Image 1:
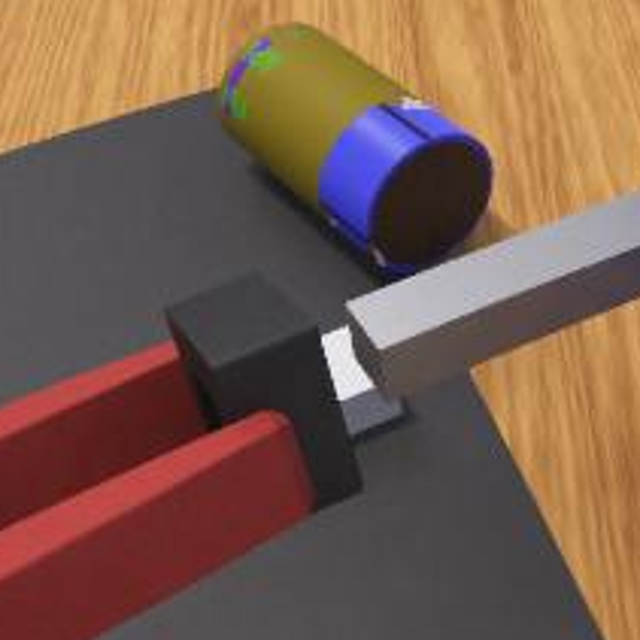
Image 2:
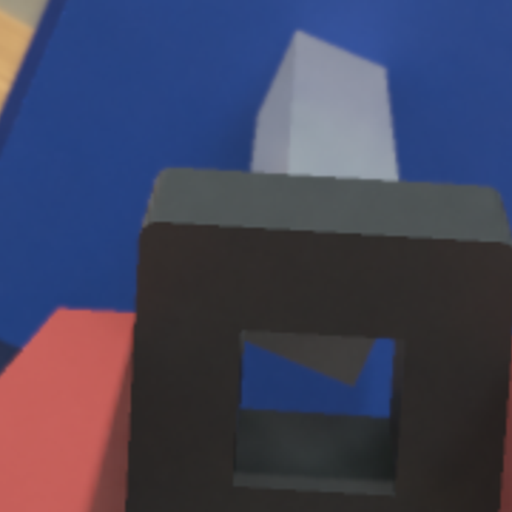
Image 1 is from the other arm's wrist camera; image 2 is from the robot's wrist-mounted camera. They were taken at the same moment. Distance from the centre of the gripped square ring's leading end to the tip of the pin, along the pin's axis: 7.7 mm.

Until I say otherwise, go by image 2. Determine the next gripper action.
Roll the gripped square ring 20° clockwise, as seen from its back end. Then push it straight on.
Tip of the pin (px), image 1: (365, 353)
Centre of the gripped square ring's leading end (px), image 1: (309, 377)
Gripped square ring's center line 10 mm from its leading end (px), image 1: (234, 409)
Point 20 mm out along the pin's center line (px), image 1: (217, 417)
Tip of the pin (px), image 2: (319, 302)
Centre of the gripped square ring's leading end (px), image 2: (319, 341)
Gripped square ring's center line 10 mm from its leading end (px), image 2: (318, 397)
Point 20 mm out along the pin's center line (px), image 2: (318, 413)
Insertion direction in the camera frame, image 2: [0.01, -0.17, 0.99]
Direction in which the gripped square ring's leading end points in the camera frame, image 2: [0.01, -0.16, 0.99]
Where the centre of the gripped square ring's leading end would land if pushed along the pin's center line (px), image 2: (319, 302)
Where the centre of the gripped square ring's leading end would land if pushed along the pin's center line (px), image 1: (365, 353)
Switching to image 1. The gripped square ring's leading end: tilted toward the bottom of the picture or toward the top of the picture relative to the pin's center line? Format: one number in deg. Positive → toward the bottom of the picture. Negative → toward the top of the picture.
1
